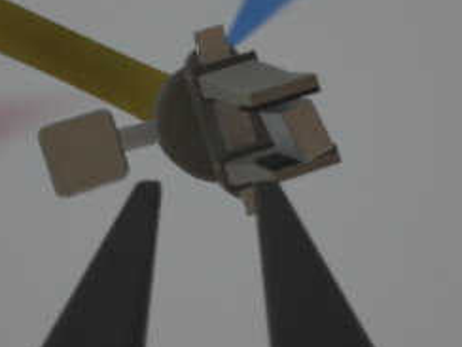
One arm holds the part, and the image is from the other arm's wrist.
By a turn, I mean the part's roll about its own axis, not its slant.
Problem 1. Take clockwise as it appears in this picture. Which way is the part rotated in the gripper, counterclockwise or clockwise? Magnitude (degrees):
Counterclockwise, 10°
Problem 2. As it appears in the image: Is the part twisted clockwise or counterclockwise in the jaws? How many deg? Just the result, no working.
Counterclockwise, 10°
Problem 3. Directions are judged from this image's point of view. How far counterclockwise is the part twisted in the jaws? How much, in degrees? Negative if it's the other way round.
10
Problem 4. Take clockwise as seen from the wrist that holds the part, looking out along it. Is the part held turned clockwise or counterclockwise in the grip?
Clockwise
